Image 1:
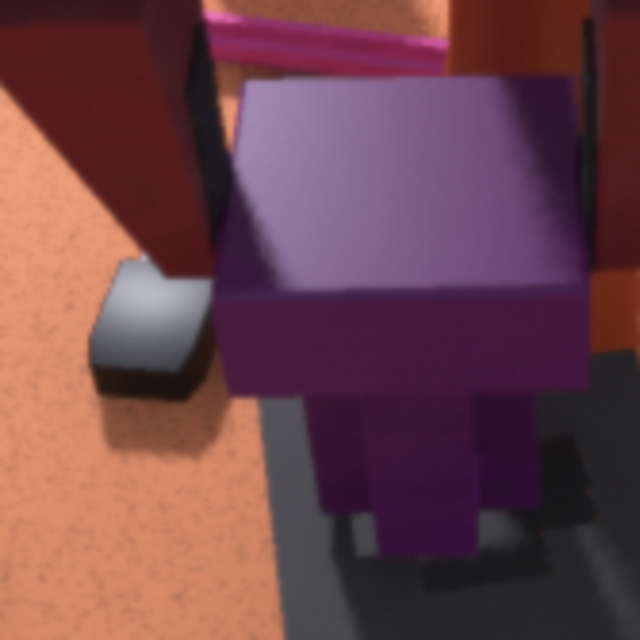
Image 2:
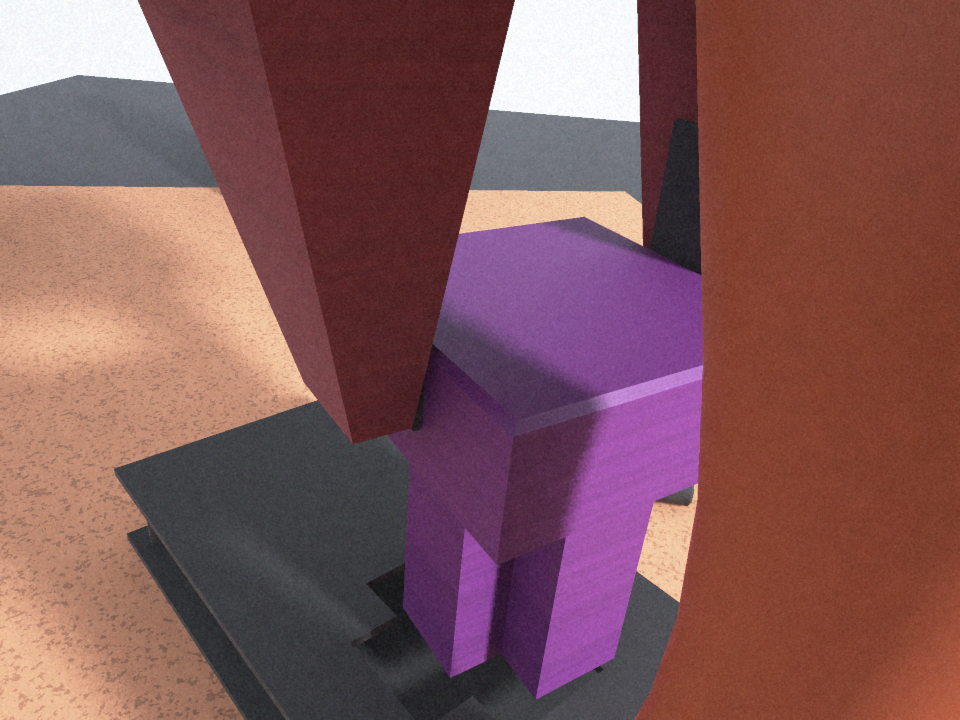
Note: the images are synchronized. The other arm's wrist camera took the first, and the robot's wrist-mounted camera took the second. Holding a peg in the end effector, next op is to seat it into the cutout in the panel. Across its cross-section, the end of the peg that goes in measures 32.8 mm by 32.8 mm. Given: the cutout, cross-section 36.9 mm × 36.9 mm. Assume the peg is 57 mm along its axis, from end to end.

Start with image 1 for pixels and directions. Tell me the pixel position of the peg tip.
x=431, y=481
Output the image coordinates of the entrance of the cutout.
x=469, y=493
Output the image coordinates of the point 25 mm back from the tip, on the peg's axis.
x=420, y=360
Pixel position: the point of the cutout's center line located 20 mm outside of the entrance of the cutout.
x=463, y=401
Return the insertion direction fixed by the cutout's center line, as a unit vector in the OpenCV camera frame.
[-0.01, 0.62, 0.78]
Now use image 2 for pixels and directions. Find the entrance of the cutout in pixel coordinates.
x=478, y=624
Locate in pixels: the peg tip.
x=512, y=607
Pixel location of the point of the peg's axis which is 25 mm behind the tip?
x=530, y=487
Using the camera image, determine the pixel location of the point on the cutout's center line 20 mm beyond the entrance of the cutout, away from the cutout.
x=488, y=529
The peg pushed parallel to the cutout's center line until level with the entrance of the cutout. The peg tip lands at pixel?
x=511, y=614
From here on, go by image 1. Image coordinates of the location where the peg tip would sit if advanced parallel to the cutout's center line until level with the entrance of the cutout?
x=431, y=489
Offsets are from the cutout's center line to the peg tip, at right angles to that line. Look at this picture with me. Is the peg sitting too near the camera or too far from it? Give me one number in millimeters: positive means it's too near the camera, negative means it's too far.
-1.3 mm
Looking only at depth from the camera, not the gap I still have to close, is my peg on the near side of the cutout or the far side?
It's on the far side.
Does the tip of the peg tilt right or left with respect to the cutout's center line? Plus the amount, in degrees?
0°
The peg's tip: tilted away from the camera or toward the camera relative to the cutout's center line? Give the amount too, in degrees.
1° toward
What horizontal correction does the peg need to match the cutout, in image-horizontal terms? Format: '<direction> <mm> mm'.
right 5.8 mm
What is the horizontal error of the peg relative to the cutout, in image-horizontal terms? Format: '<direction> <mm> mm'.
left 5.8 mm
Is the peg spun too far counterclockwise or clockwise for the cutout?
Clockwise
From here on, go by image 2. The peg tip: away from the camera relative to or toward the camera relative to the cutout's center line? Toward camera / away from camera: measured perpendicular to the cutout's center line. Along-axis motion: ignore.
Away
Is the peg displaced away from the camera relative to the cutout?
Yes
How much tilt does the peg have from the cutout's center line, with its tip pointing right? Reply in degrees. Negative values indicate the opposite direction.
-1
